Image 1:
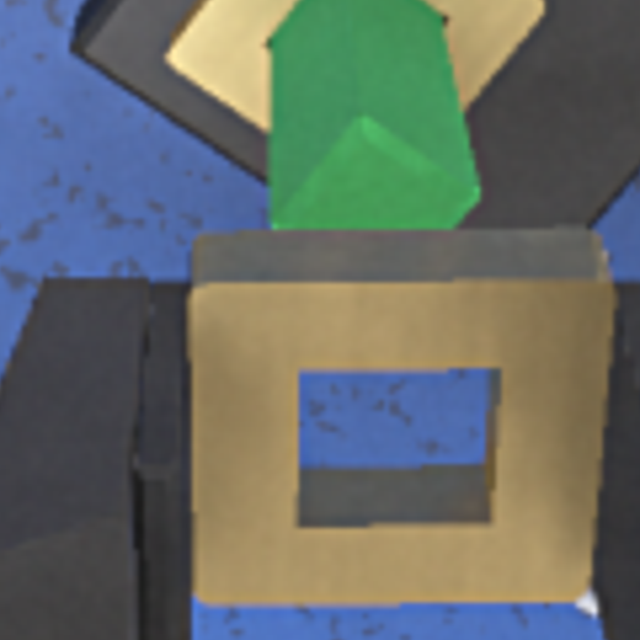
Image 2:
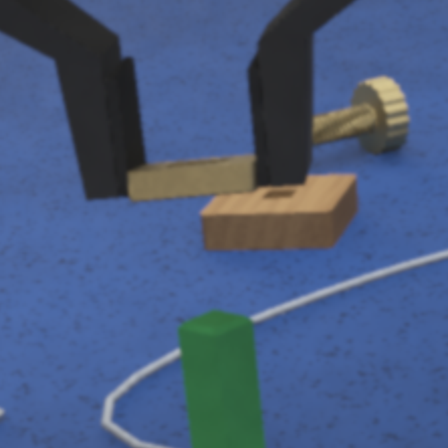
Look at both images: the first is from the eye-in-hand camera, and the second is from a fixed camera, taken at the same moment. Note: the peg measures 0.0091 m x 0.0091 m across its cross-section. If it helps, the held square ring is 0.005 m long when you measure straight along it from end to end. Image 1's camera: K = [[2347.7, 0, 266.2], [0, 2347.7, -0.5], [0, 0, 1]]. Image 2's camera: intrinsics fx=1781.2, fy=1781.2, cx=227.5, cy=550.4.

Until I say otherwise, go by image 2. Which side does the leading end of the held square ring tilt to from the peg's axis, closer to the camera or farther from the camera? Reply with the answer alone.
closer

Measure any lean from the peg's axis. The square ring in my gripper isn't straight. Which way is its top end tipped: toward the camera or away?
Away from the camera.

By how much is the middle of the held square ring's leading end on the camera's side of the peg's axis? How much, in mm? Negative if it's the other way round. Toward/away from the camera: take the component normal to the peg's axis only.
-0.2
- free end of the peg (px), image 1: (376, 216)
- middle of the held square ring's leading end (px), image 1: (391, 390)
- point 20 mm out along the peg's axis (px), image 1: (393, 371)
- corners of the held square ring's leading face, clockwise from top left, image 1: (190, 227), (603, 224), (576, 540), (195, 543)
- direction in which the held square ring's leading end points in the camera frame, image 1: [-0.02, -0.48, 0.88]
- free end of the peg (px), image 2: (214, 318)
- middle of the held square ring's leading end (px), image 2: (201, 191)
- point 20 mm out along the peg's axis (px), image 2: (201, 202)
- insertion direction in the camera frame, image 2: [0.10, 0.89, 0.44]
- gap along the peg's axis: 21.6 mm
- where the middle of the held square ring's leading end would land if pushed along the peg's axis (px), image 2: (215, 318)
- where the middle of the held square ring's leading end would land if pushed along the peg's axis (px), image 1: (373, 219)
